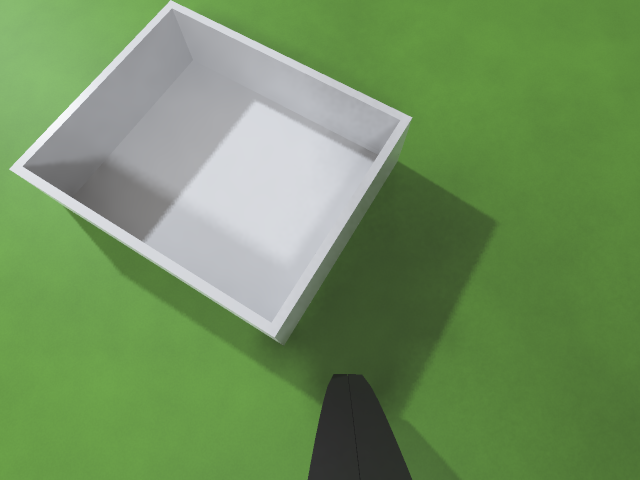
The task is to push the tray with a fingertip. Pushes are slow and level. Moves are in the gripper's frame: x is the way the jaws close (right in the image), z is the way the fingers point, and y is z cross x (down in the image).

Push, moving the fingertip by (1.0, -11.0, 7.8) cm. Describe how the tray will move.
It slides, and turns counterclockwise by about 20° (seen from above).

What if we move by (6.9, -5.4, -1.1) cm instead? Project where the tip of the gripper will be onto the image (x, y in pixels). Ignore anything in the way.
(545, 283)
